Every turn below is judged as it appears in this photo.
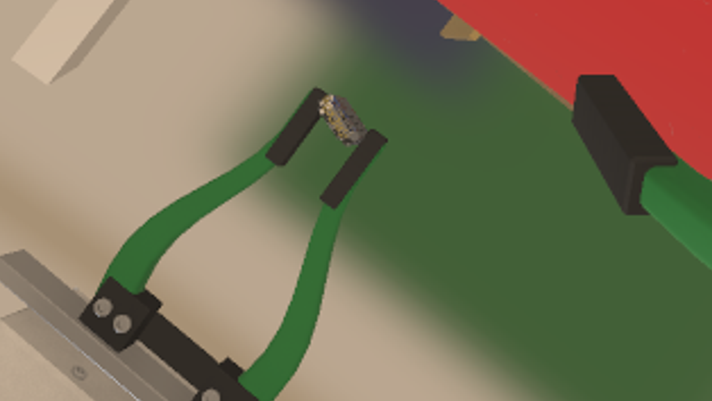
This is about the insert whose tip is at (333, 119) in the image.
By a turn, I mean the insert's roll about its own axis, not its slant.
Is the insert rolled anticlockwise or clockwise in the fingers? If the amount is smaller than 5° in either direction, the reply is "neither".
clockwise
